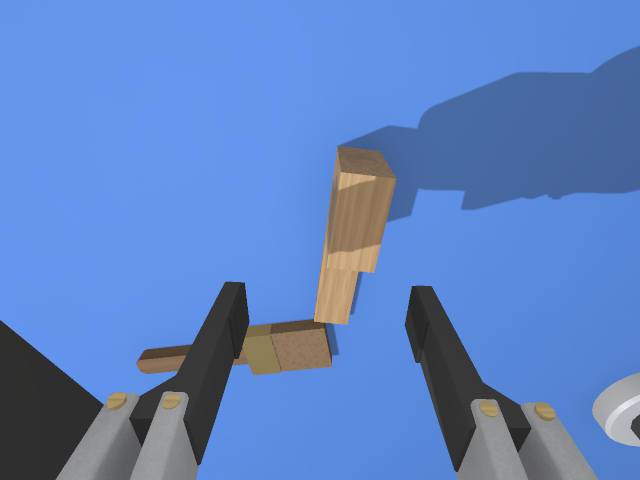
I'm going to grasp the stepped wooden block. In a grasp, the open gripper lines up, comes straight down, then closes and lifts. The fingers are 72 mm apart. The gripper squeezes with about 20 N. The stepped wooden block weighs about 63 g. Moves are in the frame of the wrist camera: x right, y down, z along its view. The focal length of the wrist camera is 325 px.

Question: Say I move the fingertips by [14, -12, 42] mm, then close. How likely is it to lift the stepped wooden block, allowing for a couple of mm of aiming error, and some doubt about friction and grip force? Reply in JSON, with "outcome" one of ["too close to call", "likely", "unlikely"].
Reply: {"outcome": "likely"}

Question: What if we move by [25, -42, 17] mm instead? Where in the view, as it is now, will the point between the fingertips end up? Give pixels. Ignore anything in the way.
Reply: [376, 213]

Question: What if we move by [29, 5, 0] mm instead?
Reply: [391, 314]

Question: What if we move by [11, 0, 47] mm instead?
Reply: [344, 288]

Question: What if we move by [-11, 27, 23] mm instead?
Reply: [305, 347]

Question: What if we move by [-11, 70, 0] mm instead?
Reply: [303, 460]

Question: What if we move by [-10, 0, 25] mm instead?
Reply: [307, 295]

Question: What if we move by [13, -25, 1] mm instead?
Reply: [355, 249]
